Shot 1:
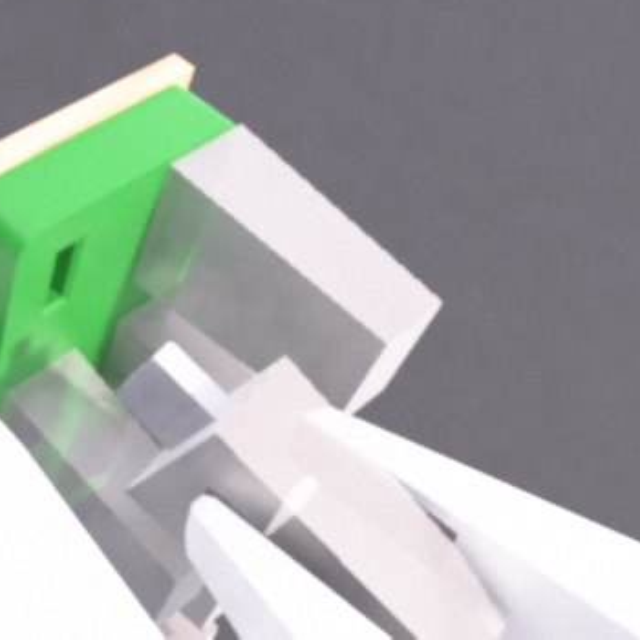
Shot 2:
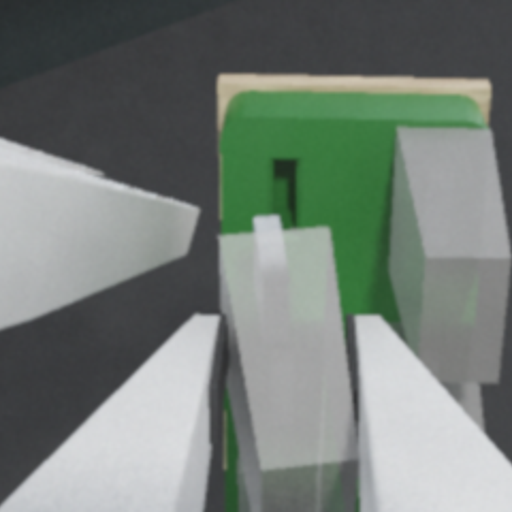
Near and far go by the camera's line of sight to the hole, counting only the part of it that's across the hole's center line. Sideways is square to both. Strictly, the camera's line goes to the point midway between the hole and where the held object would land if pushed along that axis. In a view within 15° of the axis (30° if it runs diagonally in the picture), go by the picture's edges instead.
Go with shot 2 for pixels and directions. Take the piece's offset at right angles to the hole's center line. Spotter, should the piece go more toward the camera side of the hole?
No
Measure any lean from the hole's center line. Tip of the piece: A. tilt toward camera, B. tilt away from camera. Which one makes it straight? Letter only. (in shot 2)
B
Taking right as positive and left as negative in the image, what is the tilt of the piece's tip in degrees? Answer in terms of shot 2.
-9°
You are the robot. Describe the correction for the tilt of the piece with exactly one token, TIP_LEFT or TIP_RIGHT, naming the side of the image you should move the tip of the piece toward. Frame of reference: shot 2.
TIP_RIGHT
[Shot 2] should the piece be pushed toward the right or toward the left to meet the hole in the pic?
toward the right
